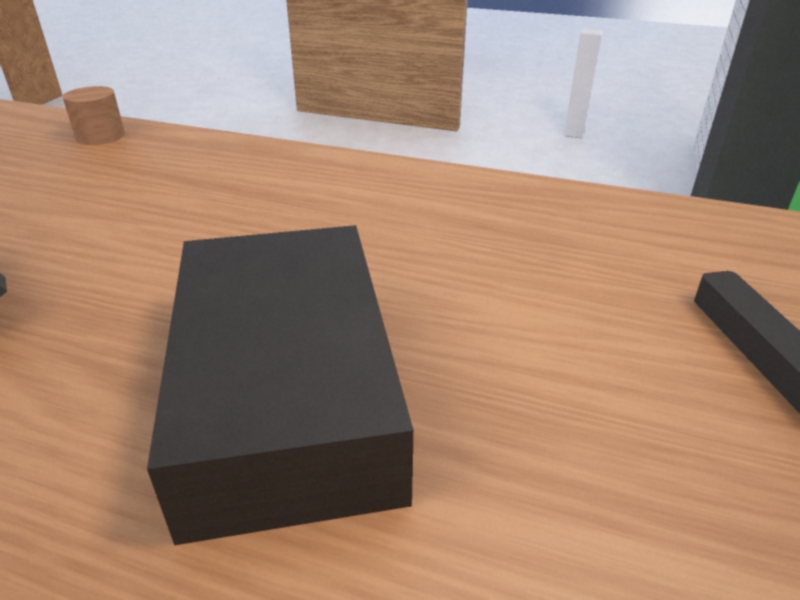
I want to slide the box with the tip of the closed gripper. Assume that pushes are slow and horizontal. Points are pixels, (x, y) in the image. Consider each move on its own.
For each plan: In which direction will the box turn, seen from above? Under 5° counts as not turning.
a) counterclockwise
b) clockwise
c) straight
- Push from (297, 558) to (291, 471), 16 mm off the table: c
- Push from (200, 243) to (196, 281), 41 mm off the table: a
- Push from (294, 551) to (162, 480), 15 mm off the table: b
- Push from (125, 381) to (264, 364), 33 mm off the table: a
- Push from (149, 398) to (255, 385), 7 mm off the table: c
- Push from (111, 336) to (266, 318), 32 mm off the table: b
